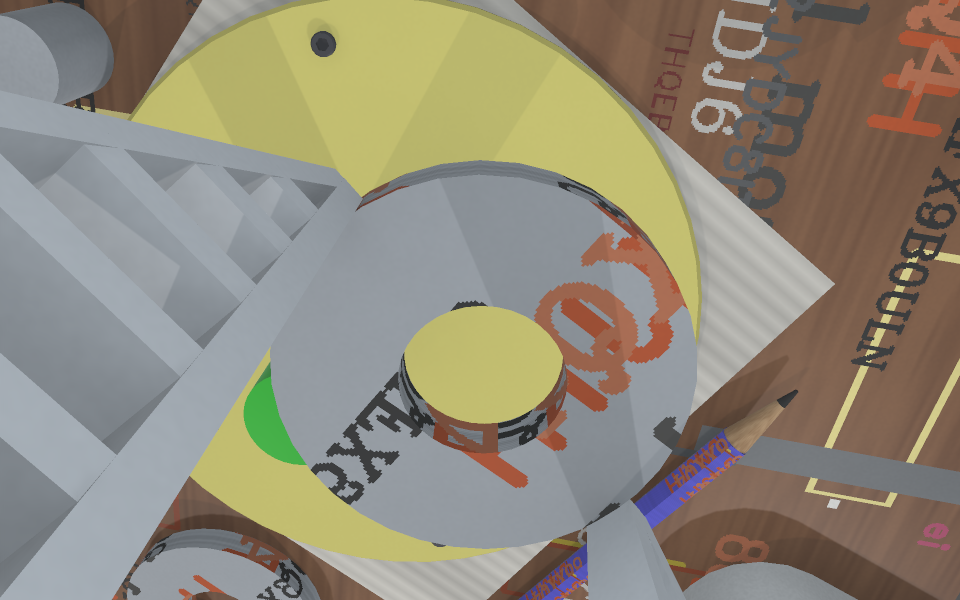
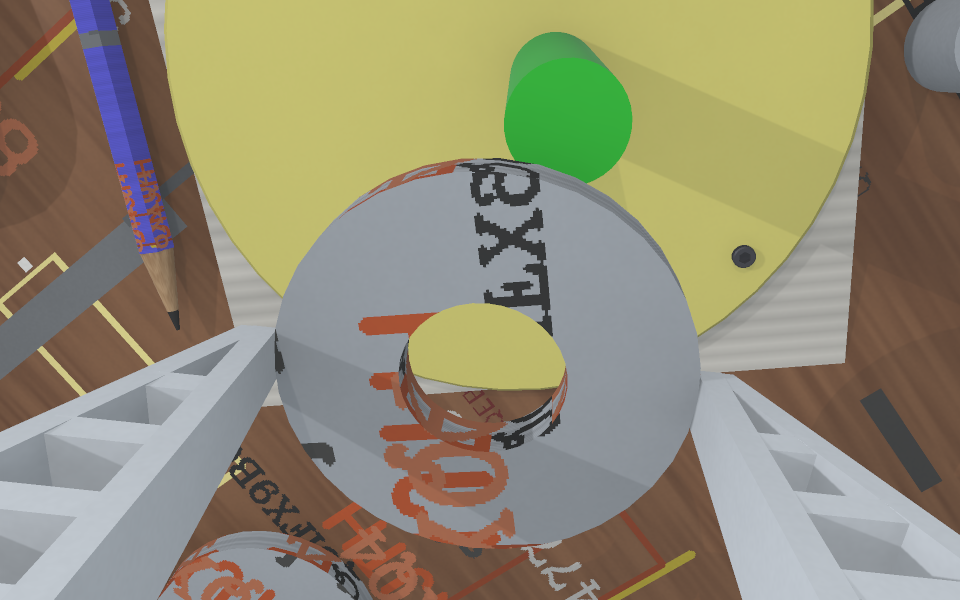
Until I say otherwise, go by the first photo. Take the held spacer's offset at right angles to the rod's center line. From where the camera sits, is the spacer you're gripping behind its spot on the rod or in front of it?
In front
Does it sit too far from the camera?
No.
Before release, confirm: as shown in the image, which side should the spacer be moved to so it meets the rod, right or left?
Left
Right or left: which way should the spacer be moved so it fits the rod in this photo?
left
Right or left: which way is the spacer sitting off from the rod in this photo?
right
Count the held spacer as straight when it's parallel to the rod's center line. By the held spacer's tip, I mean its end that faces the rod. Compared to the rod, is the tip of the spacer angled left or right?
Left.
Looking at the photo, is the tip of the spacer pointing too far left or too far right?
It's pointing too far left.
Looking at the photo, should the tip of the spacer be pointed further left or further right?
It should be pointed further right.
